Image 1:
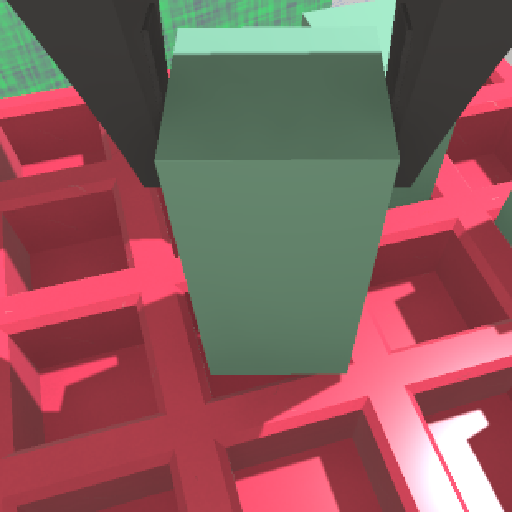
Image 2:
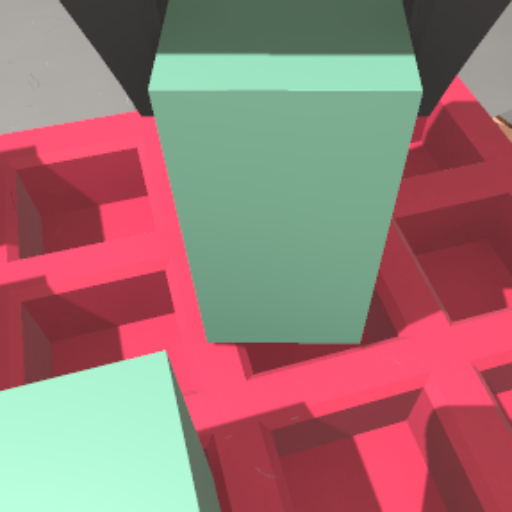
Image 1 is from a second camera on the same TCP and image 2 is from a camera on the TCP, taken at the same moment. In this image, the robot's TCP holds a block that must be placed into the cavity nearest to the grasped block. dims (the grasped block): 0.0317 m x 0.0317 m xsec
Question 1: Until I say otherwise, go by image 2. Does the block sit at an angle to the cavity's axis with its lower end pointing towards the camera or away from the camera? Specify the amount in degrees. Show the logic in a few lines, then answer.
Lower end at (283, 282)
50 mm back along its center line: (285, 66)
If it were straight, that would be at (285, 66)
The difference has a component of 0.0 px away from the camera
At about 4.07 px/mm, that's 0.0 / 4.07 = 0.0 mm
Its top leans asin(0.0 / 50) = 0° that way
So: 0°
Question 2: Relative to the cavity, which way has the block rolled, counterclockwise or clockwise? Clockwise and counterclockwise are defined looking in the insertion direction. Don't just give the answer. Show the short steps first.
Across its lower end, its midline runs from (212, 281) to (354, 282)
Matched to the cavity, that would run from (214, 298) to (350, 266)
So it's rolled about 17° clockwise
So: clockwise
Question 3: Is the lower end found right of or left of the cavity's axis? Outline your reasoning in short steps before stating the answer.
Lower end at (283, 282), cavity at (304, 289)
Gap along the axis ≈ 2.2 mm
Pushed straight in, it lands at (283, 288)
Its miss has a component of 21.0 px left
Scale that way ≈ 4.42 px/mm
Offset = 21.0 / 4.42 = 4.8 mm
So: left
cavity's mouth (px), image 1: (259, 322)
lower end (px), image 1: (278, 318)
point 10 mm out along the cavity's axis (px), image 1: (258, 297)
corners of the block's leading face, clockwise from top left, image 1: (218, 269), (338, 269), (346, 374), (210, 374)
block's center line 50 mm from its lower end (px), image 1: (277, 129)
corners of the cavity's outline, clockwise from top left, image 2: (217, 252), (347, 223), (400, 331), (253, 369)
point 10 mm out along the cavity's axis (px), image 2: (306, 261)
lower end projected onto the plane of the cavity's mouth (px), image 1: (278, 323)
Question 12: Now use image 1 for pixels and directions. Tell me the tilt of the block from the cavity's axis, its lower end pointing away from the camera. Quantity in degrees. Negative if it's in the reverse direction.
0
